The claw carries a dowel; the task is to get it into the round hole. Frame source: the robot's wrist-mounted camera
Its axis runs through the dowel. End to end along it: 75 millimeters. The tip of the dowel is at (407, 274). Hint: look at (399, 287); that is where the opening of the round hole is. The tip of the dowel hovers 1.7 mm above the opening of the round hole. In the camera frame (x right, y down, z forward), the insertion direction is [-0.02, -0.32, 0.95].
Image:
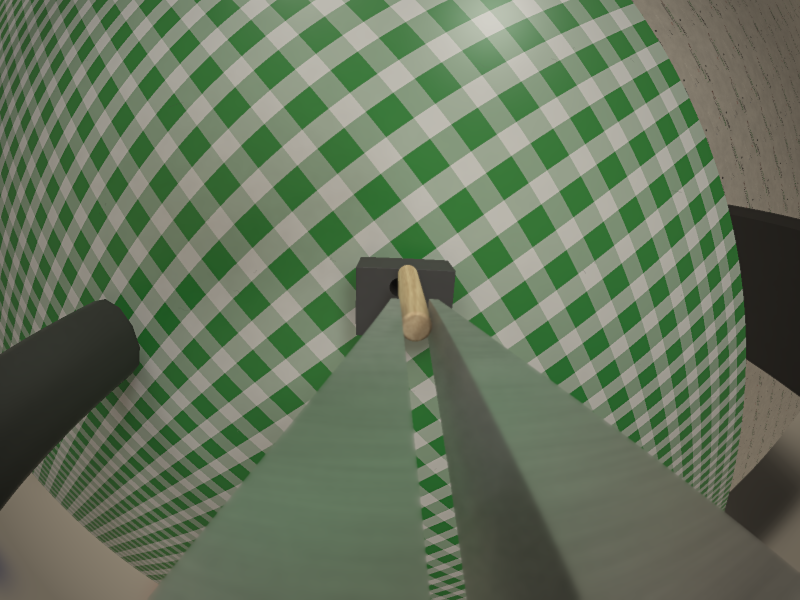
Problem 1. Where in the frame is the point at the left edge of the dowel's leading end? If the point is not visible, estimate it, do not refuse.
(399, 275)
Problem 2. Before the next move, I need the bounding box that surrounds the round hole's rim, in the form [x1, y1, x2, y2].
[389, 277, 408, 296]
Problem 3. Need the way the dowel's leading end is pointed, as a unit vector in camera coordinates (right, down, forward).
[-0.01, -0.30, 0.95]
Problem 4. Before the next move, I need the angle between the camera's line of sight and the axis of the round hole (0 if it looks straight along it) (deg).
16°
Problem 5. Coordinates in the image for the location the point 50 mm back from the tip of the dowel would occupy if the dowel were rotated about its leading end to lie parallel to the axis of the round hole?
(412, 305)
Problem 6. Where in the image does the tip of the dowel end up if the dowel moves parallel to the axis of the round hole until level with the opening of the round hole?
(407, 273)
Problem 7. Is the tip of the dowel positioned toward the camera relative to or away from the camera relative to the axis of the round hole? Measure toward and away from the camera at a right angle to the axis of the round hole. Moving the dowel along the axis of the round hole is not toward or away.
toward
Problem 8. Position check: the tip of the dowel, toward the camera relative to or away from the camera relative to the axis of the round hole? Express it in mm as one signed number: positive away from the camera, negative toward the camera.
-7
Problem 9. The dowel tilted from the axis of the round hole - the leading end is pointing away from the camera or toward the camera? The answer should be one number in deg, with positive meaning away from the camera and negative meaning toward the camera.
1
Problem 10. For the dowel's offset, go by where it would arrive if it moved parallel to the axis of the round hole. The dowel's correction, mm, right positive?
-5 mm
